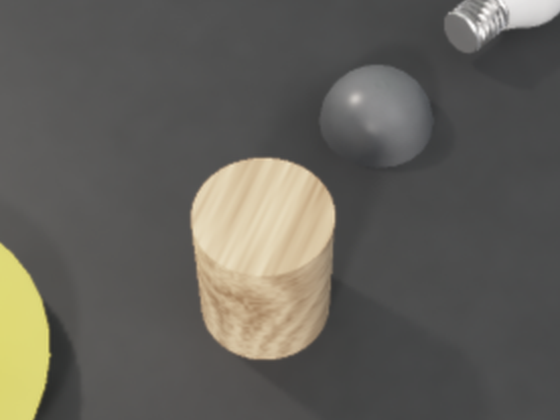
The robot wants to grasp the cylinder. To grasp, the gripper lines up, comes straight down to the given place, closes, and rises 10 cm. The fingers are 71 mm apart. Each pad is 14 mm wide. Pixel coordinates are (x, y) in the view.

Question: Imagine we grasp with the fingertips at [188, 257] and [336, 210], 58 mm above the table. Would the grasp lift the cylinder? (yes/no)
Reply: yes
